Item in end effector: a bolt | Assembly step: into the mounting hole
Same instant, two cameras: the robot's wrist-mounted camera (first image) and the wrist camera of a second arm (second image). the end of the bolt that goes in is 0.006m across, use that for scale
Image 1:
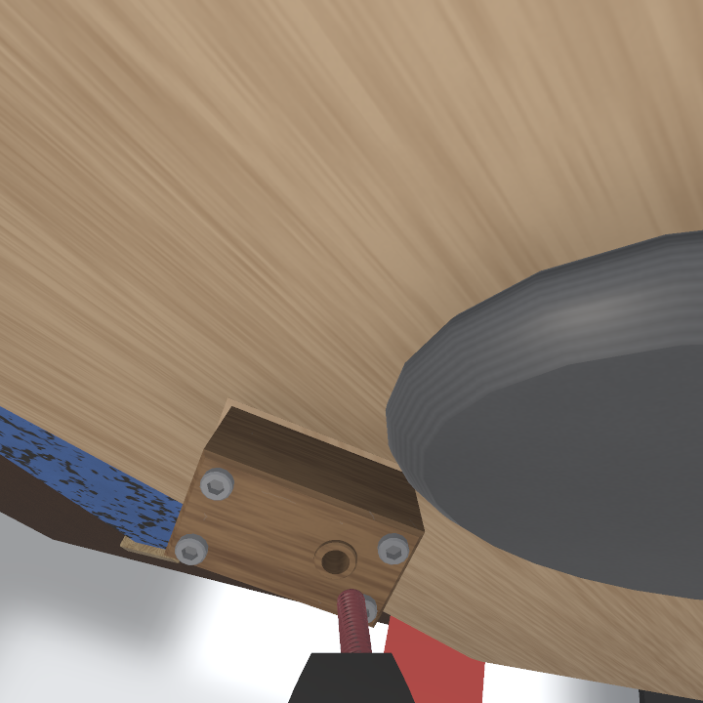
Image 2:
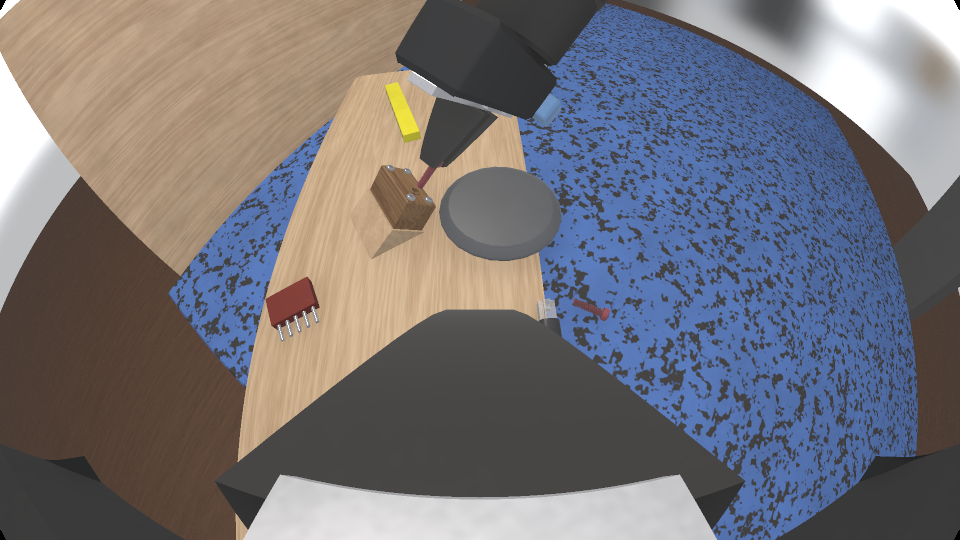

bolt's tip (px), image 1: [350, 599]
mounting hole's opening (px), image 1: [335, 562]
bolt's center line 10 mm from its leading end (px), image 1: [355, 639]
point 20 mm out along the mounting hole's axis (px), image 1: [332, 637]
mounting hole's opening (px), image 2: [415, 190]
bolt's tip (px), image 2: [419, 186]
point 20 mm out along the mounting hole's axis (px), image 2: [427, 169]
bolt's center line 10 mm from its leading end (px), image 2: [426, 176]
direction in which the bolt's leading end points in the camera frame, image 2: [-0.59, 0.63, 0.51]
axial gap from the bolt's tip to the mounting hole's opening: 6.7 mm
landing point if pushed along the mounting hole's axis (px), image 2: [415, 193]
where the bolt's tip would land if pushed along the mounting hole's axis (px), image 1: [350, 577]
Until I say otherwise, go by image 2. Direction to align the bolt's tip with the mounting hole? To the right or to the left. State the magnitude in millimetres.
left, 1.4 mm
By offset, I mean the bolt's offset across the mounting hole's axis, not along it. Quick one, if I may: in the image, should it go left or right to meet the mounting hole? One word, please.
left
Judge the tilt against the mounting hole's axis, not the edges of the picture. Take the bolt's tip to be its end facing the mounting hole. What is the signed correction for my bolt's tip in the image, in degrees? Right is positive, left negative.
4.0°
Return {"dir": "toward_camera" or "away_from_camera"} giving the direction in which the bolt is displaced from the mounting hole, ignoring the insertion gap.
{"dir": "toward_camera"}
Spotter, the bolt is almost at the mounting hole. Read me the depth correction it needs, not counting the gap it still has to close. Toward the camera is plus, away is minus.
-5.0 mm
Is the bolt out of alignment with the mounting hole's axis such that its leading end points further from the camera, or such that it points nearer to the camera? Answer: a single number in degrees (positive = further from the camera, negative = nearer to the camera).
2.7
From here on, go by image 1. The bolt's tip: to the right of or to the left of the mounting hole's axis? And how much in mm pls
right, 3.5 mm
